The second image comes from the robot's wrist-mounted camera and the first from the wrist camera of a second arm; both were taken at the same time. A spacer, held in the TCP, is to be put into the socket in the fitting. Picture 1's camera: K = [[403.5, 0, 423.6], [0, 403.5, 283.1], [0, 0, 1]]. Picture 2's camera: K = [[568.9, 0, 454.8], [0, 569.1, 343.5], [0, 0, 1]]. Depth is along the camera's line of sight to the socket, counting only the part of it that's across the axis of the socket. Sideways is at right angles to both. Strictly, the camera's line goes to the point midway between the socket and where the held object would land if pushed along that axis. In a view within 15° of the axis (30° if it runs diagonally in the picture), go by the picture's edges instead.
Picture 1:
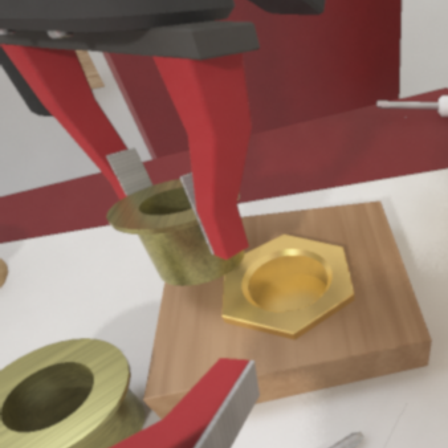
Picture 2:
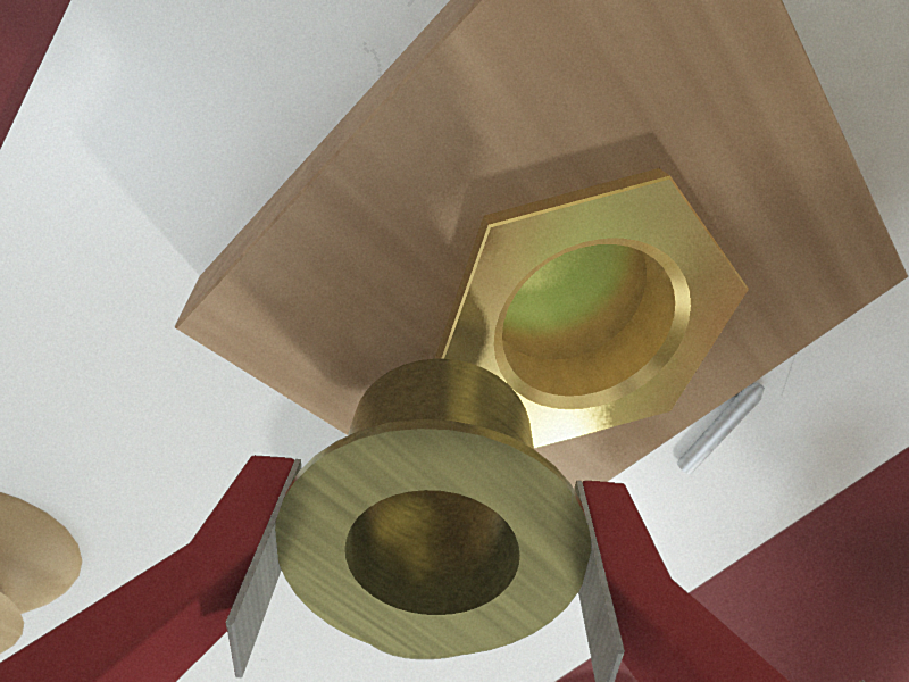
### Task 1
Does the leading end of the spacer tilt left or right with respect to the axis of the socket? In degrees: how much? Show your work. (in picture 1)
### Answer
Leading end at (203, 261)
20 mm back along its center line: (184, 219)
If it were straight, that would be at (185, 224)
The difference has a component of 0.3 px left
At about 2.91 px/mm, that's 0.3 / 2.91 = 0.1 mm
Its rear end leans asin(0.1 / 20) = 0° that way
Answer: 0°

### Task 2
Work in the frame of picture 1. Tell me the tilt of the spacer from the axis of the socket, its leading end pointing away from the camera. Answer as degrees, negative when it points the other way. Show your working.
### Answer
If it were straight, the spacer would be seen about 50° from end-on
It's seen about 62° from end-on
Its rear end leans 62 - 50 = 12° farther from the camera, so its leading end points closer to the camera
Answer: -12

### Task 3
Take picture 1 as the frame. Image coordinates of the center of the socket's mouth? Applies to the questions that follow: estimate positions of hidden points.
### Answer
(287, 278)

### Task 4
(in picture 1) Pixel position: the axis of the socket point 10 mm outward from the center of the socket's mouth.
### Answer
(283, 261)

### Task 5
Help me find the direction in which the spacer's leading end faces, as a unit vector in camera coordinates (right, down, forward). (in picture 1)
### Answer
[0.03, 0.80, 0.60]

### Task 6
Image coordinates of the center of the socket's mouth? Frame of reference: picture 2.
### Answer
(592, 332)

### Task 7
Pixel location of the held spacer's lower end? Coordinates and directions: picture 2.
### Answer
(441, 436)

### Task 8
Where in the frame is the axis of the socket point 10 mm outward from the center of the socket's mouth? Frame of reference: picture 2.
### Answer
(612, 363)

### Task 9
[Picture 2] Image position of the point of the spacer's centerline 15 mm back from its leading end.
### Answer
(437, 492)

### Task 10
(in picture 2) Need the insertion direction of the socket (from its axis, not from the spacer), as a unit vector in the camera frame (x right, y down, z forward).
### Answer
[-0.14, -0.55, 0.82]

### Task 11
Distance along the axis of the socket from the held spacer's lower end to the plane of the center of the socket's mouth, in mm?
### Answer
8.0 mm

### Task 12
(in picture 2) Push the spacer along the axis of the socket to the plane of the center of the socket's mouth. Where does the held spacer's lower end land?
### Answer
(436, 408)

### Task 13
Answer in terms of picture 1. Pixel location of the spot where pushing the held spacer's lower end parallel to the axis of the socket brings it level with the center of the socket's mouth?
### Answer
(209, 275)

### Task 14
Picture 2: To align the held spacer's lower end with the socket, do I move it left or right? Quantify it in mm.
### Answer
33.3 mm right

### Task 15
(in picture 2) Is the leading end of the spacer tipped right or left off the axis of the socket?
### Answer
Right
